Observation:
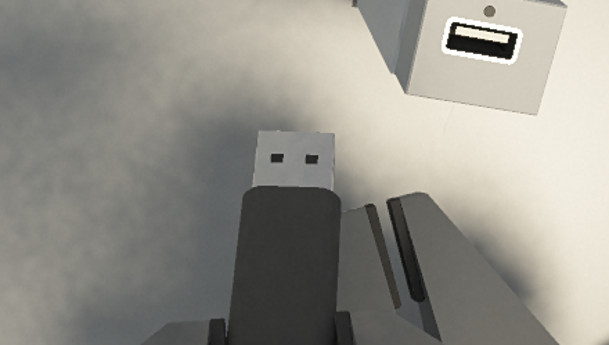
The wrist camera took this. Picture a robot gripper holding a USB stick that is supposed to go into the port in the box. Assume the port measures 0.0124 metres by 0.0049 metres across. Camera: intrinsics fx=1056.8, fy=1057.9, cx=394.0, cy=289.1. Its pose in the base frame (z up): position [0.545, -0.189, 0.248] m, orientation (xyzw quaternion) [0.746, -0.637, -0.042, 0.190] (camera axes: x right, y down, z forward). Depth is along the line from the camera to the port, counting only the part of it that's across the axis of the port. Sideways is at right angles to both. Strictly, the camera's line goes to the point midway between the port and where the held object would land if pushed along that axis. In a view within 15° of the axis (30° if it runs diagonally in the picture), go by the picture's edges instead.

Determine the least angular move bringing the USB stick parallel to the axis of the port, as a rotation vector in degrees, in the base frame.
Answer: [2, 29, 0]
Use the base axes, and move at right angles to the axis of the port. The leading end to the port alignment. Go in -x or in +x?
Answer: +x
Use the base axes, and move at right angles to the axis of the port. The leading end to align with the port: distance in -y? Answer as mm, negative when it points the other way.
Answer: 31.7
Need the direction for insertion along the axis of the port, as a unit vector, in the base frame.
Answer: [0.15, 0.00, -0.99]
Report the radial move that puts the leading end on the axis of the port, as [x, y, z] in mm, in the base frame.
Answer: [15.4, -31.7, 2.3]
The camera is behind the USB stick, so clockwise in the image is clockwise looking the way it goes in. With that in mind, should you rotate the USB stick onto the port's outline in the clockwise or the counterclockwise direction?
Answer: Rotate it in the clockwise direction.
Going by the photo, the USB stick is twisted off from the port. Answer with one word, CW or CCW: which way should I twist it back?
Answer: CW
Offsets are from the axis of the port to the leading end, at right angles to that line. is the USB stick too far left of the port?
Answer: yes
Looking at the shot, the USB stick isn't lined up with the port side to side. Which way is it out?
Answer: Left
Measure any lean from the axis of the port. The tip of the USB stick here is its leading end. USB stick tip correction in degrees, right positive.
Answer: -19
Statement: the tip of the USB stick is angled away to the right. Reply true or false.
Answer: true
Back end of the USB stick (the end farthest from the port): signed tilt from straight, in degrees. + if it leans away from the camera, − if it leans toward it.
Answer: 23°
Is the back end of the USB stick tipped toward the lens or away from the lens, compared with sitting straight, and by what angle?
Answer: Away from the lens, 23°
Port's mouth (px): [481, 40]
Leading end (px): [297, 140]
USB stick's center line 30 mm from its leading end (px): [284, 300]
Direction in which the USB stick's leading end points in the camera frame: [0.01, -0.83, 0.55]
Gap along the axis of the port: 21.5 mm
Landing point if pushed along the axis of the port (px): [288, 97]
